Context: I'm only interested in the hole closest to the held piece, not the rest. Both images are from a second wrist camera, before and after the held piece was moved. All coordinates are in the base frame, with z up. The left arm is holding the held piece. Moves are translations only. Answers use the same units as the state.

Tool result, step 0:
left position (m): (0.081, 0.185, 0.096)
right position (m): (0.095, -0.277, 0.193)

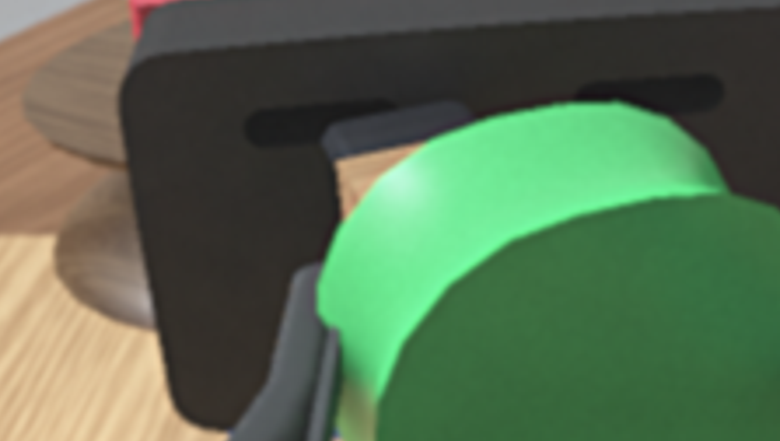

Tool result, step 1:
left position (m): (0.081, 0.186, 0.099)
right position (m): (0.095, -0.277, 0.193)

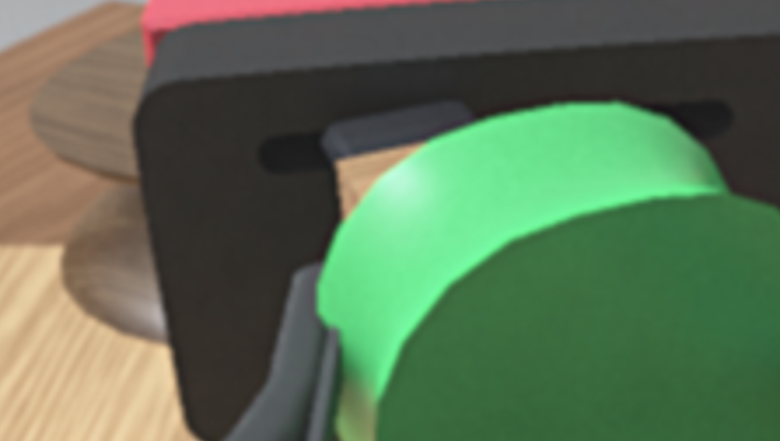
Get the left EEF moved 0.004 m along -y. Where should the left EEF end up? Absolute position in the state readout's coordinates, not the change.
(0.081, 0.182, 0.099)
